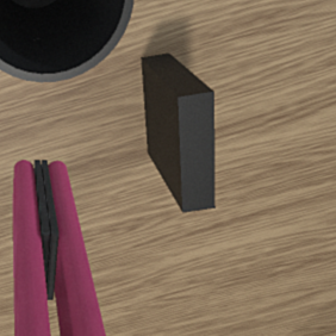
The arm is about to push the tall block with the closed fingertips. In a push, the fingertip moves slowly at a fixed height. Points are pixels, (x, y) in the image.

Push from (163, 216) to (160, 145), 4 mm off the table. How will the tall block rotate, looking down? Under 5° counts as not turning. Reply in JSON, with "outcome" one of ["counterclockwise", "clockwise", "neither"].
{"outcome": "neither"}
